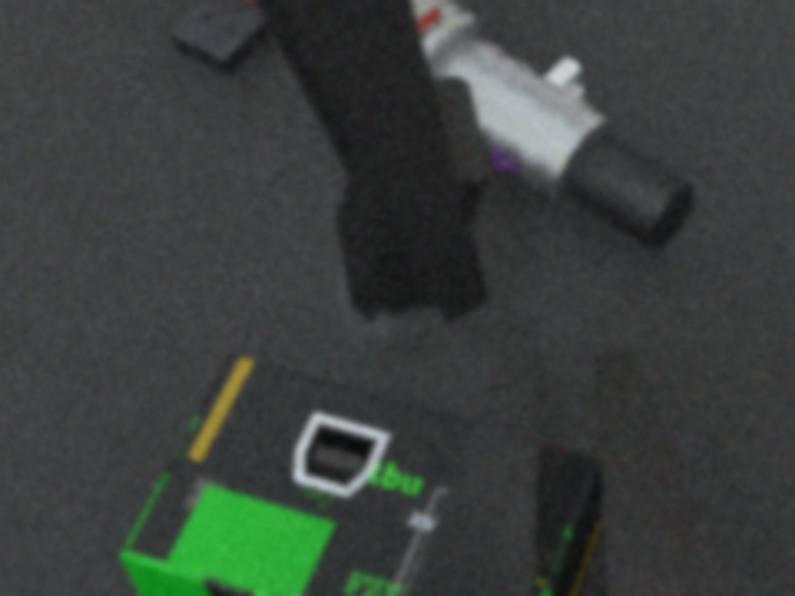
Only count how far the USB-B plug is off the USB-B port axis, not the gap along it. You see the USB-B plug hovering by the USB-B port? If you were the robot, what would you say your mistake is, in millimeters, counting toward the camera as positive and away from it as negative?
-5.3 mm
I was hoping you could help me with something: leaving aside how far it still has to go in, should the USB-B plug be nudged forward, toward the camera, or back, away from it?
forward
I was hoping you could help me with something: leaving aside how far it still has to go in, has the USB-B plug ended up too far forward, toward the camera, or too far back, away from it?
back
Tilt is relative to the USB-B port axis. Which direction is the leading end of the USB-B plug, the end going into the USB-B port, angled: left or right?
left
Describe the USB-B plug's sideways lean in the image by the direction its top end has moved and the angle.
Right, 14°
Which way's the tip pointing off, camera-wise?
Away from the camera.
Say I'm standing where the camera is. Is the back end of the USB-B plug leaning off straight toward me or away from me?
Toward
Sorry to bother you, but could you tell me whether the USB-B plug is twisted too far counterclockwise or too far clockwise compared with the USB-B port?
Counterclockwise
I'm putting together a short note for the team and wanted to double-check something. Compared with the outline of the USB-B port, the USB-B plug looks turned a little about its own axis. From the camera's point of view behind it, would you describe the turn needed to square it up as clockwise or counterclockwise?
Clockwise
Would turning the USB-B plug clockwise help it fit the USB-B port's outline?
Yes.
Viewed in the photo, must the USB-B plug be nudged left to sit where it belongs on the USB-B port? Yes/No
Yes
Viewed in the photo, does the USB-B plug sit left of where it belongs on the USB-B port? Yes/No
No
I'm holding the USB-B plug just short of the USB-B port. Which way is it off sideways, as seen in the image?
Right.
